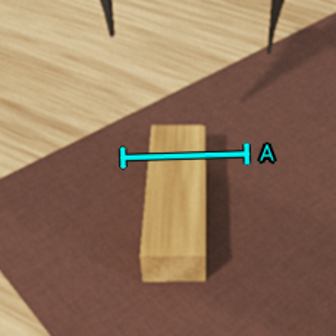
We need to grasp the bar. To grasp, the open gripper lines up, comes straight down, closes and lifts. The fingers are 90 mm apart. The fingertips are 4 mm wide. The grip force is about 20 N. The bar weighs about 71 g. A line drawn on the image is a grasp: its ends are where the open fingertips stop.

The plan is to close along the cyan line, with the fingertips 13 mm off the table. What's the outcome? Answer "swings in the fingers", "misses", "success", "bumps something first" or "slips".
success
